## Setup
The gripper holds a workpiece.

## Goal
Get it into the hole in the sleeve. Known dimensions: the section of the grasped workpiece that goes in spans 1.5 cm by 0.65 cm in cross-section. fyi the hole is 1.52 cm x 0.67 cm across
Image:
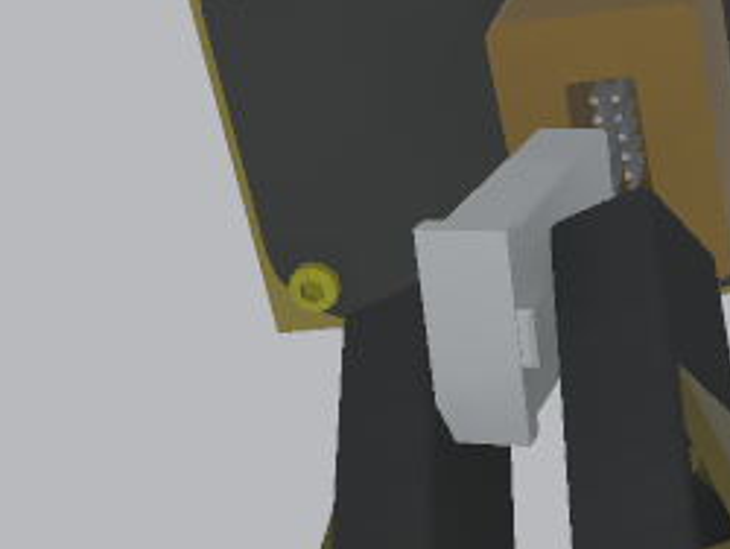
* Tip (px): (579, 208)
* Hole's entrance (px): (611, 154)
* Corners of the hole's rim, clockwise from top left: (563, 84), (633, 76), (658, 223), (590, 230)
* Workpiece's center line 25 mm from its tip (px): (479, 330)
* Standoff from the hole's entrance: 10.2 mm
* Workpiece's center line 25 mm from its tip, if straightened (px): (534, 362)
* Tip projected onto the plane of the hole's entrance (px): (593, 161)
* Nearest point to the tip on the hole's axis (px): (598, 201)
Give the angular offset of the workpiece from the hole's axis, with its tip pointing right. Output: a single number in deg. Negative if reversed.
10
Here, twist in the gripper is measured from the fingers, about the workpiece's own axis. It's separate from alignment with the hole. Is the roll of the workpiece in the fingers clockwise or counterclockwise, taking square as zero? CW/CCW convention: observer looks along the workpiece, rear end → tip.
Clockwise
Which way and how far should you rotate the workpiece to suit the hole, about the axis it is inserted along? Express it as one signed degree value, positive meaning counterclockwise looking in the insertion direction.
+3°
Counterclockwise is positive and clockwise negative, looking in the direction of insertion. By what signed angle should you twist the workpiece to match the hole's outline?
+3°
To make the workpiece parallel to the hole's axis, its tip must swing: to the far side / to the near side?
Near side
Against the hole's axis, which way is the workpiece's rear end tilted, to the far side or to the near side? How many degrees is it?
Near side, 2°
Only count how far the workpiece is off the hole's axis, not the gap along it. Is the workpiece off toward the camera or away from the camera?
away from the camera
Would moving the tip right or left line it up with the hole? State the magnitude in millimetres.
Right, 1.4 mm
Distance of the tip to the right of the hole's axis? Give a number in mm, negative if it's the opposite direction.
-1.4
